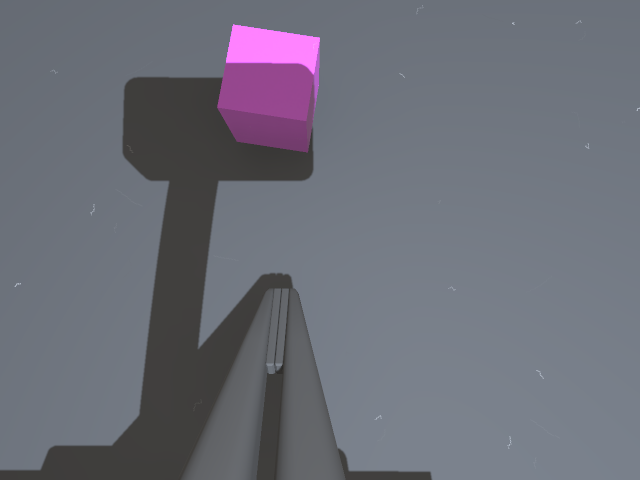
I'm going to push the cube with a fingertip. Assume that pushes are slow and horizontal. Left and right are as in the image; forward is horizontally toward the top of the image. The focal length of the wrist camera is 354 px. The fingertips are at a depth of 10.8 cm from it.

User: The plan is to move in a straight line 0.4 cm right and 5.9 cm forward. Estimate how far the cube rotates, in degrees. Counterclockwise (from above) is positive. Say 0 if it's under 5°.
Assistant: 23

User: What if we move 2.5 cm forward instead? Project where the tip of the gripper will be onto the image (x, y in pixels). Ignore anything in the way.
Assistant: (283, 211)
